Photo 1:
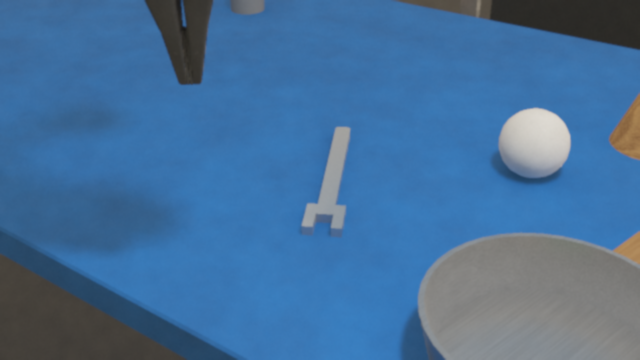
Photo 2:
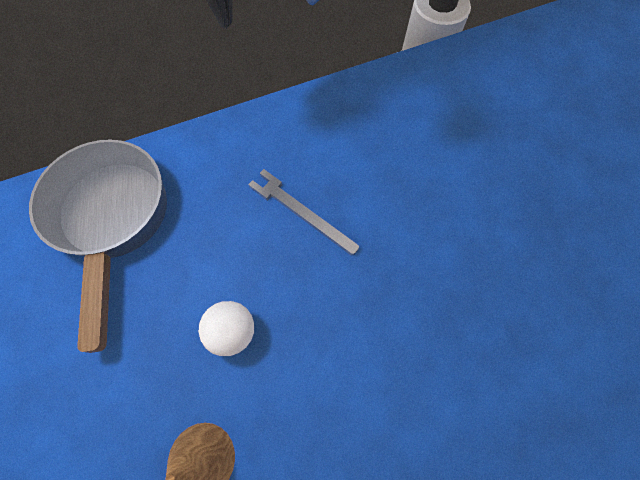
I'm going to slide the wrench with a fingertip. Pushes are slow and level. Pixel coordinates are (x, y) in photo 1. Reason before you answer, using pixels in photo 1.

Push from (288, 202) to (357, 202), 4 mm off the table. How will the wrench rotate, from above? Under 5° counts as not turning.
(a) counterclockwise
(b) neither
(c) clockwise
Center of mass: (332, 180)
Looking along the push, its line passes 34 mm right of the center of mass.
Pushing on the right turns it counterclockwise.
Answer: a
